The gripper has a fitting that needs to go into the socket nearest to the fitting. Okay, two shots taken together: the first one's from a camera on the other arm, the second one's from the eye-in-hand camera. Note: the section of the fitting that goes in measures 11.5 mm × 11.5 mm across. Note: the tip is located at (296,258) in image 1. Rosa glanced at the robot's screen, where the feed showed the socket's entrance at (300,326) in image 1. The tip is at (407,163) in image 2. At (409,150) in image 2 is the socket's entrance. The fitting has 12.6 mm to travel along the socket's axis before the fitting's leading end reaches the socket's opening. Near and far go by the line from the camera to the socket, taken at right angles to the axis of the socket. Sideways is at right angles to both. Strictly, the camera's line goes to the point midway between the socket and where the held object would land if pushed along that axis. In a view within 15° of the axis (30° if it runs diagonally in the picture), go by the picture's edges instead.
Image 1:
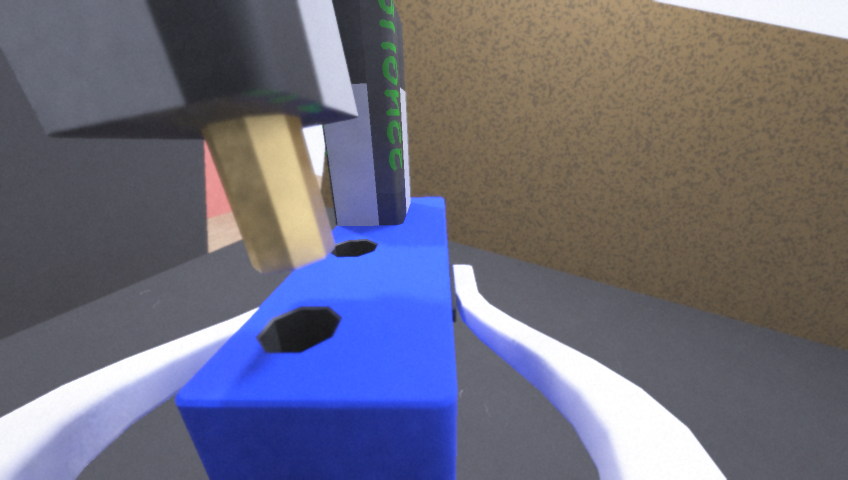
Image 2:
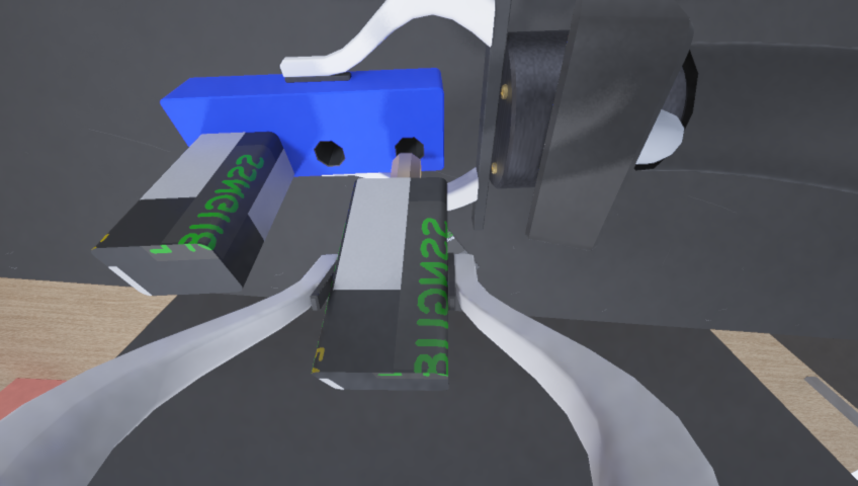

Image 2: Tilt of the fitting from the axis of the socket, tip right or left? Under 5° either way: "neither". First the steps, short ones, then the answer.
Tip at (407,163)
50 mm back along its center line: (396,269)
If it were straight, that would be at (404,254)
The difference has a component of 7.1 px left
At about 3.18 px/mm, that's 7.1 / 3.18 = 2.2 mm
Its rear end leans asin(2.2 / 50) = 3° that way, so its tip points right
So: neither

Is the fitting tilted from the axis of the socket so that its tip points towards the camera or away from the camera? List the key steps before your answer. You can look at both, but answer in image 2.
If it were straight, the fitting would be seen about 33° from end-on
It's seen about 42° from end-on
Its rear end leans 42 - 33 = 9° away from the camera, so its tip points towards the camera
So: towards

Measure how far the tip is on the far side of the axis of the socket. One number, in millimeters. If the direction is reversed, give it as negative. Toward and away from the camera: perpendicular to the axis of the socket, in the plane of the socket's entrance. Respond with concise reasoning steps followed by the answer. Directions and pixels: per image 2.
Image 2: tip at (407,163), socket at (409,150)
Image 1: tip at (296,258), socket at (300,326)
Let g be the gap along the axis, d the offset away from image 2's camera, and s the offset to the right in image 2
s ≈ -0.8 mm
In image 2 it looks 5.3 mm out along the axis: 0.51 g + 0.86 d = 5.3
In image 1 it looks 10.5 mm out along the axis: 0.84 g + 0.32 d - 0.45 s = 10.5
Solving: g = 12.6 mm, d = -1.3 mm
So: -1.3
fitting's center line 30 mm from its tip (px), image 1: (226,45)
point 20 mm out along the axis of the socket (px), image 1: (276,215)
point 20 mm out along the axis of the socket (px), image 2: (409,177)
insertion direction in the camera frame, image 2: [-0.04, -0.73, 0.68]
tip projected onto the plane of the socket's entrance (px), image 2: (407,148)
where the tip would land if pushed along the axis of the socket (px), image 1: (310,324)
